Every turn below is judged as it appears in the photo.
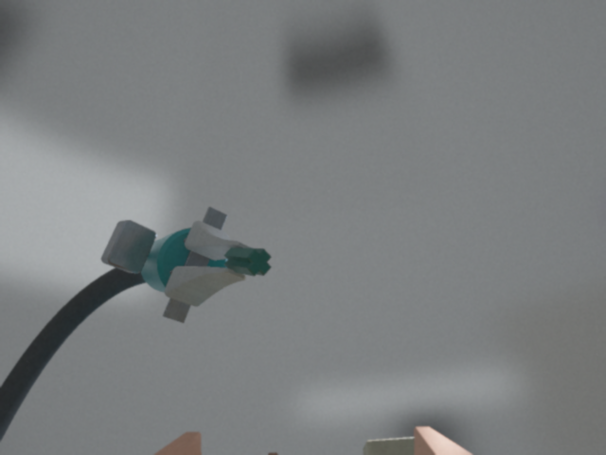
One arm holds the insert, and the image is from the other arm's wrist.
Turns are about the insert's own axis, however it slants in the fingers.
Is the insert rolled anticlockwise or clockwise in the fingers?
clockwise
